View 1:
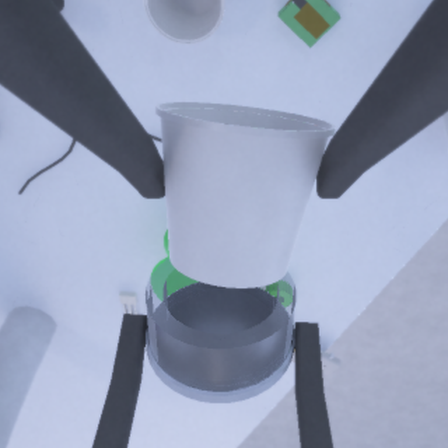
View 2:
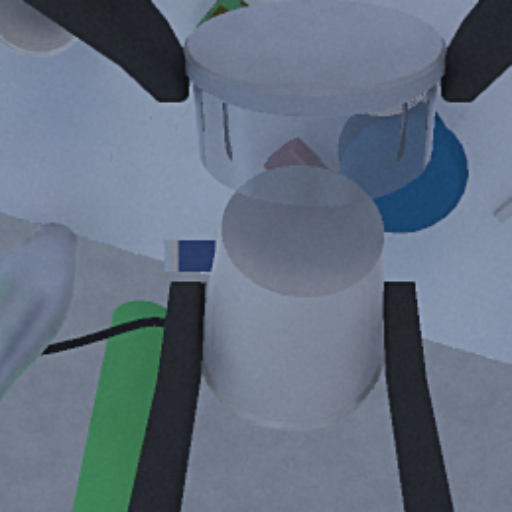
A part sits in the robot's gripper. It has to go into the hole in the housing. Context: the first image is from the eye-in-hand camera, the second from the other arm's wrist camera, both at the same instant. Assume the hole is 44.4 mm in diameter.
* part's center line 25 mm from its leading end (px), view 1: (236, 190)
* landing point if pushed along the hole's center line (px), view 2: (302, 154)
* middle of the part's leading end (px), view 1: (228, 259)
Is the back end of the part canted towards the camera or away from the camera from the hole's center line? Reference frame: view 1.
away
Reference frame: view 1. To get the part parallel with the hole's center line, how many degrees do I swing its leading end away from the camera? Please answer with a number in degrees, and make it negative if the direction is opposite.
15
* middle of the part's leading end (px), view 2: (303, 225)
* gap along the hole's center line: 20.3 mm
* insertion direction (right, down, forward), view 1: [-0.03, 0.87, 0.50]
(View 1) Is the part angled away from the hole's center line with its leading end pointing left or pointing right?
left
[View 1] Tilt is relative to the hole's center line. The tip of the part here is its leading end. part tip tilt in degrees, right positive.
-5
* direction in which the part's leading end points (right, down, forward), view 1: [-0.11, 0.96, 0.25]
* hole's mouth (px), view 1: (221, 288)
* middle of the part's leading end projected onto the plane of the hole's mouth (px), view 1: (227, 302)
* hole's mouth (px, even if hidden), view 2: (315, 139)
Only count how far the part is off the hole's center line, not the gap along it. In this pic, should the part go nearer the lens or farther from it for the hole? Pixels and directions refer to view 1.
Farther
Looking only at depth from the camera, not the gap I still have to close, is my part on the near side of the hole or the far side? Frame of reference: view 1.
It's on the near side.
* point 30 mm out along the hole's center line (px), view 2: (315, 238)
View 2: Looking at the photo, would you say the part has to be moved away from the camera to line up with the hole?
Yes
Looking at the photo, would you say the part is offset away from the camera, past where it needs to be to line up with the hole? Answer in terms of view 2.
No
